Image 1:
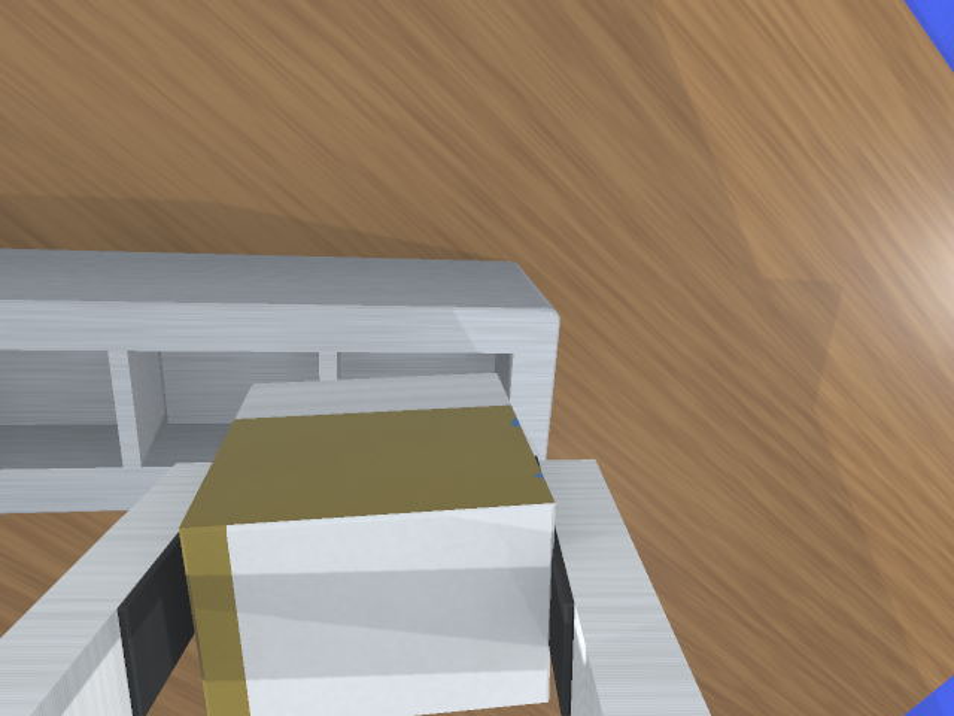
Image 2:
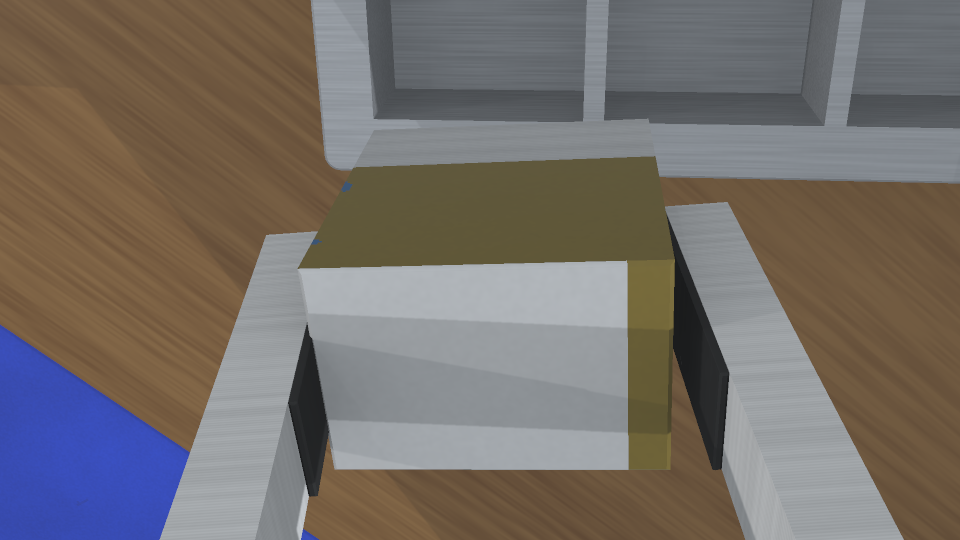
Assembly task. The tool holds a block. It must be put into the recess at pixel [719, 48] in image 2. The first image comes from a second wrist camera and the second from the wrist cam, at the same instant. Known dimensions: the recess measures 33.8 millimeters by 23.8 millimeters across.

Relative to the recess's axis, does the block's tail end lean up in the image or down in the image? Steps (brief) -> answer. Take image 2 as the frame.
Leading end at [514, 209]
30 mm back along its center line: [495, 339]
If it were straight, that would be at [491, 327]
The difference has a component of 12.1 px down in the image
At about 9.17 px/mm, that's 12.1 / 9.17 = 1.3 mm
Its tail end leans asin(1.3 / 30) = 2° that way, so its leading end points up in the image
Answer: Down
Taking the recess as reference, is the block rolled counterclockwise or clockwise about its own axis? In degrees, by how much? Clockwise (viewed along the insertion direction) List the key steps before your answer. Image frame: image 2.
Across its leading end, its midline runs from [385, 213] to [647, 205]
Matched to the recess, that would run from [385, 206] to [647, 212]
So it's rolled about 3° counterclockwise
Answer: 3 degrees counterclockwise
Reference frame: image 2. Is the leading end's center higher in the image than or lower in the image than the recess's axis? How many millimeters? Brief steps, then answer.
Leading end at [514, 209], recess at [719, 48]
Gap along the axis ≈ 38.9 mm
Pushed straight in, it lands at [532, 118]
Its miss has a component of 75.0 px down in the image
Scale that way ≈ 6.36 px/mm
Offset = 75.0 / 6.36 = 11.8 mm
Answer: 11.8 mm lower
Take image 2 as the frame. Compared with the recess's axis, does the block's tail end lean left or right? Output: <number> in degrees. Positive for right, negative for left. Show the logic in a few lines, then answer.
Leading end at [514, 209]
30 mm back along its center line: [495, 339]
If it were straight, that would be at [491, 327]
The difference has a component of 4.5 px right
At about 10.46 px/mm, that's 4.5 / 10.46 = 0.4 mm
Its tail end leans asin(0.4 / 30) = 1° that way, so its leading end points left
Answer: 1
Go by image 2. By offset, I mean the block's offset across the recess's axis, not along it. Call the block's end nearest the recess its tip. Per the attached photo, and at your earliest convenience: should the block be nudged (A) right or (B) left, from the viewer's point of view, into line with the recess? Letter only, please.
A
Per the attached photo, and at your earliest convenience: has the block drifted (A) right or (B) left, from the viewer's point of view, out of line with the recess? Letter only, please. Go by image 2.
B
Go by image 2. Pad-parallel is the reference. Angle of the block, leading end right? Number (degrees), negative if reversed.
6
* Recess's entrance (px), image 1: [228, 410]
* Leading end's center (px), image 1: [381, 452]
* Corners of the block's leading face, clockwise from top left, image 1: [253, 382], [496, 371], [495, 515], [269, 530]
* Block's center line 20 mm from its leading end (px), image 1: [380, 529]
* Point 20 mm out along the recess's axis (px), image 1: [205, 461]
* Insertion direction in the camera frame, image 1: [-0.13, -0.35, 0.93]
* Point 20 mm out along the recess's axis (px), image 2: [737, 82]
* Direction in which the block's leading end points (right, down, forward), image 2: [0.09, -0.47, 0.88]
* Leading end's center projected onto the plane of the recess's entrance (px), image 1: [379, 355]
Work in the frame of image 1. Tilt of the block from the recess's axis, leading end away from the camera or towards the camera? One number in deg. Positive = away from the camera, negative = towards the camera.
2
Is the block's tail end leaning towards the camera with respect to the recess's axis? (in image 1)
Yes
